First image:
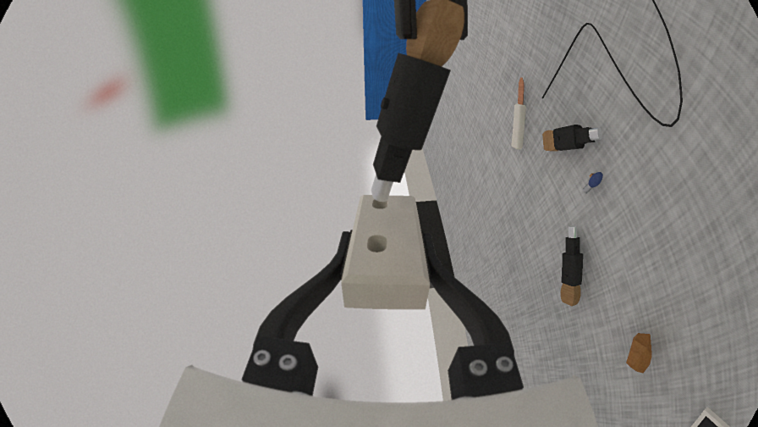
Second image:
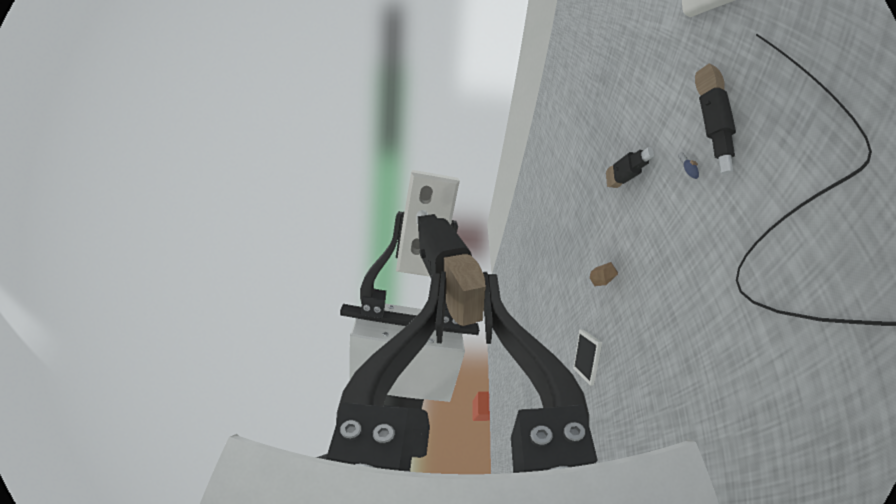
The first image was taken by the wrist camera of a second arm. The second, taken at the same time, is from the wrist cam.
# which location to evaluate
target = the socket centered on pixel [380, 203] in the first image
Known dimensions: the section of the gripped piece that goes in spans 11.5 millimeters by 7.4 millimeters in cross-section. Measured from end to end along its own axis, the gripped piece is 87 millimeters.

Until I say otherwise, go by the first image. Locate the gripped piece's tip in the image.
(379, 195)

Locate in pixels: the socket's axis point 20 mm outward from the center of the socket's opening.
(380, 167)

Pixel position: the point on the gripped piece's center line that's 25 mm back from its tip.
(394, 146)

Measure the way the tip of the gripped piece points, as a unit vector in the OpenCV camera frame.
[-0.27, 0.79, 0.56]

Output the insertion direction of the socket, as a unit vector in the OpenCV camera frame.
[-0.01, 0.87, 0.49]

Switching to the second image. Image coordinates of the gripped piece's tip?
(422, 218)

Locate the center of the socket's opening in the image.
(426, 195)

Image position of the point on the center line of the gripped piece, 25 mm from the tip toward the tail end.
(432, 235)

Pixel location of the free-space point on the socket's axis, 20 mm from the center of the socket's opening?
(425, 201)

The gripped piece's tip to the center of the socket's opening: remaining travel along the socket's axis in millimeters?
11 mm

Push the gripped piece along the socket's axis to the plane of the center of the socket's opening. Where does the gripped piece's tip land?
(422, 213)

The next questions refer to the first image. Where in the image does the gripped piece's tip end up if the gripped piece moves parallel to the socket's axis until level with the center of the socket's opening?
(378, 215)

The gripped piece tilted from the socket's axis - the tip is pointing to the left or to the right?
Left

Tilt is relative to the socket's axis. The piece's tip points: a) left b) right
a

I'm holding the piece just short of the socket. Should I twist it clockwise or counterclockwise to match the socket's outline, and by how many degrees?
Clockwise, 13 degrees.

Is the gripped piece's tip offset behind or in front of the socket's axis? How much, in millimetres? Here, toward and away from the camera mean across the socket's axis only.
13 mm in front

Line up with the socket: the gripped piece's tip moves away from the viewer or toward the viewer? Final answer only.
Away

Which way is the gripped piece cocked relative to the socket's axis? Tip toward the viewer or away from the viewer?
Away

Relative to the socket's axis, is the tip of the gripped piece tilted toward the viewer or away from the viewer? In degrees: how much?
6° away
